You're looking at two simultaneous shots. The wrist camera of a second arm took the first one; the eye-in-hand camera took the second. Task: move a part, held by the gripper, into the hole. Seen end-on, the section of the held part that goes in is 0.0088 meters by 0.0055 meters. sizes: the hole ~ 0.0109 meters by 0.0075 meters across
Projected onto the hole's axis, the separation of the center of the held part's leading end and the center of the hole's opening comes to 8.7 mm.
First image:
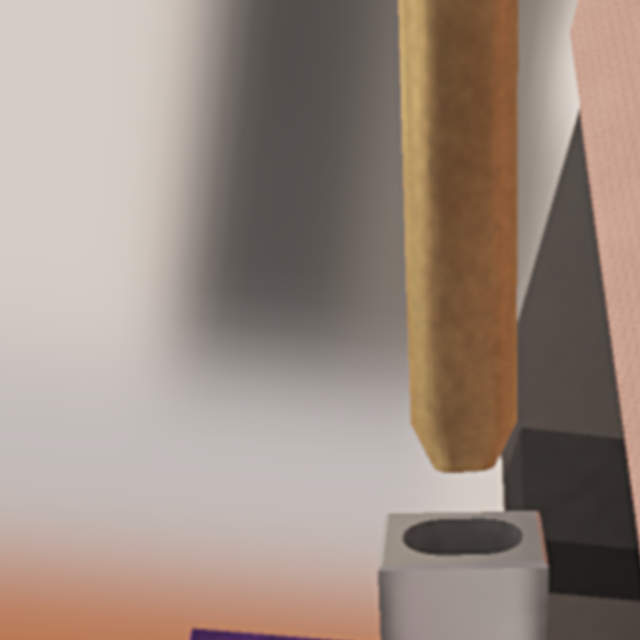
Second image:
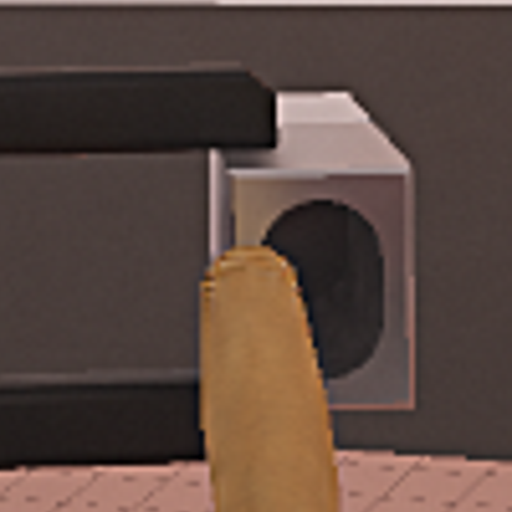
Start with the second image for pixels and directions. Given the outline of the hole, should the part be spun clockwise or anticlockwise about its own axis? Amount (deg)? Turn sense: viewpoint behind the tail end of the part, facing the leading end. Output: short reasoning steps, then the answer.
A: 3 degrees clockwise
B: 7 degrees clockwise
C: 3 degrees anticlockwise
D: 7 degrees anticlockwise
Across its leading end, its midline runs from [225, 318] to [282, 310]
Matched to the hole, that would run from [225, 314] to [282, 313]
So it's rolled about 7° anticlockwise
=> B
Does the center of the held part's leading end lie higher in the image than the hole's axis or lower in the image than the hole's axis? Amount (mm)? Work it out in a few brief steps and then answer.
Leading end at [253, 314], hole at [321, 289]
Gap along the axis ≈ 8.7 mm
Pushed straight in, it lands at [249, 294]
Its miss has a component of 4.6 px toward the bottom of the picture
Scale that way ≈ 16.7 px/mm
Offset = 4.6 / 16.7 = 0.3 mm
=> 0.3 mm lower
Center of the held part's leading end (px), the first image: [464, 464]
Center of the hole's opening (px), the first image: [462, 536]
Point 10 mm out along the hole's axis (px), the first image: [461, 431]
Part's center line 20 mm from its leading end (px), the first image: [461, 228]
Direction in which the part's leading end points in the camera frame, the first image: [0.00, 0.94, 0.33]
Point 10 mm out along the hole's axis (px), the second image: [330, 312]
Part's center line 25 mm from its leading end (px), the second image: [262, 383]
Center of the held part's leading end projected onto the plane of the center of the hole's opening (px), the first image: [465, 558]
